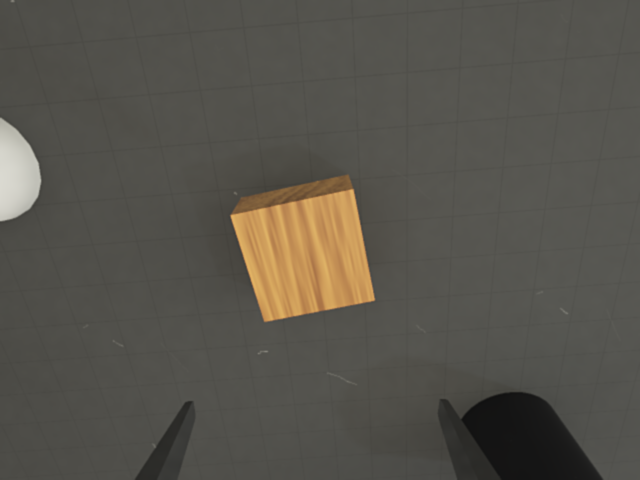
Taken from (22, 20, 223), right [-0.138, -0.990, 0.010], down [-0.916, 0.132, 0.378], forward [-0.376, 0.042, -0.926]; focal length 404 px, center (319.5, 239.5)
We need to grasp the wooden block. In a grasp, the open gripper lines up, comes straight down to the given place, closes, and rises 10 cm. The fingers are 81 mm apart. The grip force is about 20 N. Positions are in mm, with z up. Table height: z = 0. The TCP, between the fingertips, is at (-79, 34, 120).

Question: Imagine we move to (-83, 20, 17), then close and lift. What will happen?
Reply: A finger hits the wooden block on the way in.
